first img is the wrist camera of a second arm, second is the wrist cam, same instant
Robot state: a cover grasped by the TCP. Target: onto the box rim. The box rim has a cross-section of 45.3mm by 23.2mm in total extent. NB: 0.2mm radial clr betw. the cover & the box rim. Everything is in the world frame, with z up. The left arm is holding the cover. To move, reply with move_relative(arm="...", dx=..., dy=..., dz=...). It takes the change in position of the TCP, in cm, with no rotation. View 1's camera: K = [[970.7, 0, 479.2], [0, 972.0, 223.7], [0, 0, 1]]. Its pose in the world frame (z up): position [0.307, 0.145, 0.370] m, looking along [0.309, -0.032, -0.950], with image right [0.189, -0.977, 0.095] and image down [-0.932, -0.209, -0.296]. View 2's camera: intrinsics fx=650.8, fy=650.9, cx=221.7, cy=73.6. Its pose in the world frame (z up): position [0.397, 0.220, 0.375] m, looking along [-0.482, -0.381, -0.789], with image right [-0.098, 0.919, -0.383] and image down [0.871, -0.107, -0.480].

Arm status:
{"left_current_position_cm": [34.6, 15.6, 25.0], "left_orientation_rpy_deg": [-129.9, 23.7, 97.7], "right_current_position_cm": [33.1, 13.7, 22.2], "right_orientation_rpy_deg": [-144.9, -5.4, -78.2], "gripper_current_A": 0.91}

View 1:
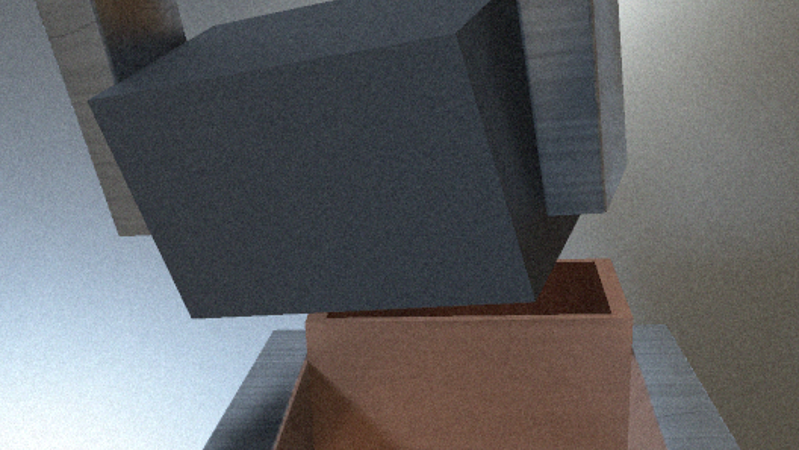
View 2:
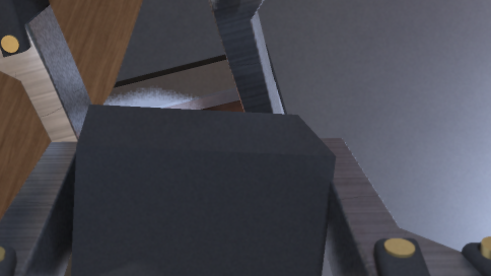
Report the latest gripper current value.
0.91 A
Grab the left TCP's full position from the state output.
[34.6, 15.6, 25.0]
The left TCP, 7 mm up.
move_relative(arm="left", dx=0.0, dy=0.0, dz=0.7)
